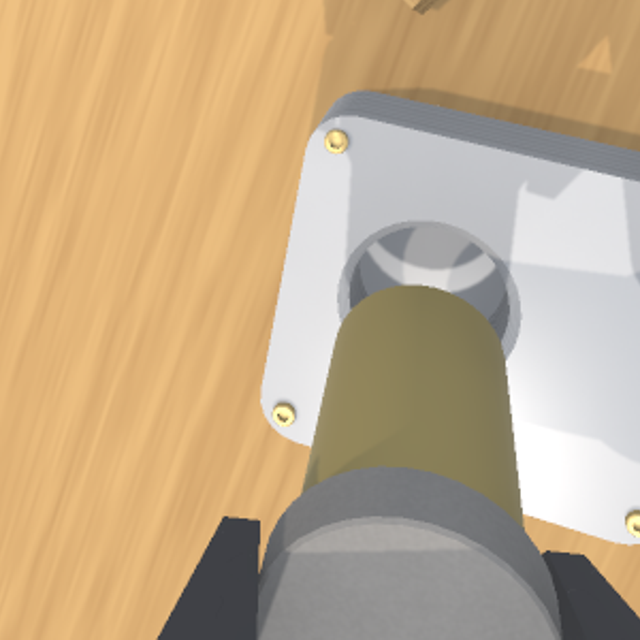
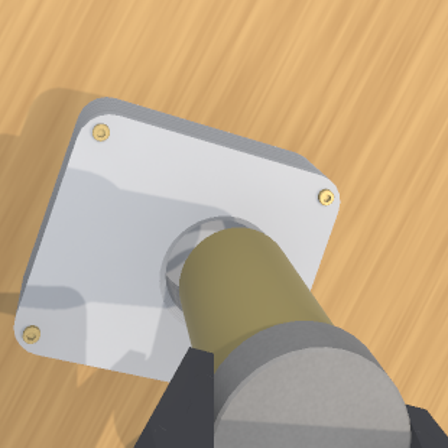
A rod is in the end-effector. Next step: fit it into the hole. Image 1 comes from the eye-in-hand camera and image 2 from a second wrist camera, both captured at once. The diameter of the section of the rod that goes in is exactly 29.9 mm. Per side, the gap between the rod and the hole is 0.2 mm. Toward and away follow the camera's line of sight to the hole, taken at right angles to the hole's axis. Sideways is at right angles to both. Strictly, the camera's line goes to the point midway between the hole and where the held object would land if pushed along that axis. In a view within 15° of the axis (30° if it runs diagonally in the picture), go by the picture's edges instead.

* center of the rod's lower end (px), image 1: (418, 364)
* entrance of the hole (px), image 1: (427, 307)
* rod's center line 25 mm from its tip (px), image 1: (413, 457)
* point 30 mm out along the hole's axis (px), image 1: (415, 393)
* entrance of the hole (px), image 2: (219, 274)
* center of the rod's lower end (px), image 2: (235, 283)
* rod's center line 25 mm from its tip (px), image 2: (259, 336)
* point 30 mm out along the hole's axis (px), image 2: (247, 338)
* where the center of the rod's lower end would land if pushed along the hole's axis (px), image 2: (224, 260)
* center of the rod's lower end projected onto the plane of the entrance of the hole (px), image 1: (422, 328)
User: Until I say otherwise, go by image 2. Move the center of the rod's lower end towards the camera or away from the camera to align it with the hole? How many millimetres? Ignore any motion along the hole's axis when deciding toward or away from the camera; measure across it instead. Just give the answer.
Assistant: 3.3 mm away
